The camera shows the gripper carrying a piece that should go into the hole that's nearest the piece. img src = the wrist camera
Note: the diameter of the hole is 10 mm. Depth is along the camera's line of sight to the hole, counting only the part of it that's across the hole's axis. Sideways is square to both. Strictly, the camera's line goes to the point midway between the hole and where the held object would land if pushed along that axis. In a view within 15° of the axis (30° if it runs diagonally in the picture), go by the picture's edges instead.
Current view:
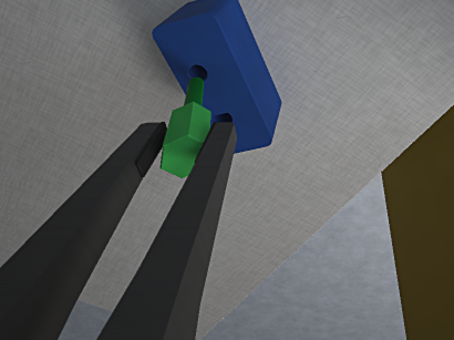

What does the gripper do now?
Swing the piece's rear end 9.6° left and 20.6° away from the camera, pivoting on its tip. Move the piece 2.8 mm left and 3.2 mm toward the camera. Then guide it straight in.

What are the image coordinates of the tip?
(196,83)

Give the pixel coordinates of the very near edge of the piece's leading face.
(200,77)

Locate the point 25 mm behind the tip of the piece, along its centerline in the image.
(193,104)

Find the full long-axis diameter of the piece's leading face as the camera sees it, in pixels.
16

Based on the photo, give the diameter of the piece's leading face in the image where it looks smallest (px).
13

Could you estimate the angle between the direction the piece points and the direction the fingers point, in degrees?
24.6

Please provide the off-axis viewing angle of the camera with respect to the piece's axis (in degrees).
22.3

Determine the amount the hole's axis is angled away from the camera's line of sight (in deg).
39.0

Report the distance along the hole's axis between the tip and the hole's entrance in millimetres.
4.1 mm

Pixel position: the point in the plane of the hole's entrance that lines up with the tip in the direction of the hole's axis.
(199,79)

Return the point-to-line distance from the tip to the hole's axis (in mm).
4.3
